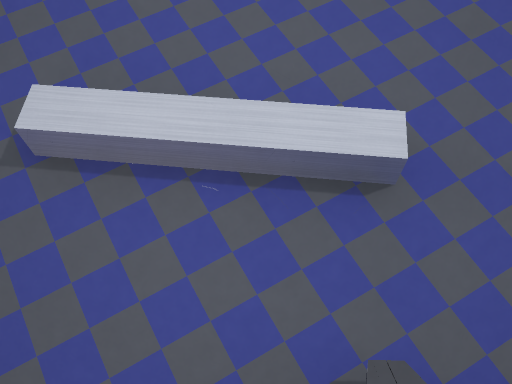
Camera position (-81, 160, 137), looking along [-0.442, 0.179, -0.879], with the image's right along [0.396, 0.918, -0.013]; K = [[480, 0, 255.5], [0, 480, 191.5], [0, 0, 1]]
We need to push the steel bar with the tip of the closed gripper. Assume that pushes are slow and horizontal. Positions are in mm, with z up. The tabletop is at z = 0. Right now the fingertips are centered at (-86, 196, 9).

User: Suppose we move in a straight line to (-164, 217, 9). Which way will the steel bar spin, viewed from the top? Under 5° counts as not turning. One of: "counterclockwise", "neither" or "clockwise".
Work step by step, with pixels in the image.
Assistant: The push goes from (385, 369) to (318, 114).
In the image, it goes mostly up.
The center of mass is at (212, 134).
The push's line passes right of the center of mass.
Pushing up, right of the center of mass, turns it counterclockwise.
Answer: counterclockwise

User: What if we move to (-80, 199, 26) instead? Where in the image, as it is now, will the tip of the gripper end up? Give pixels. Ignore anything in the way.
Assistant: (427, 377)
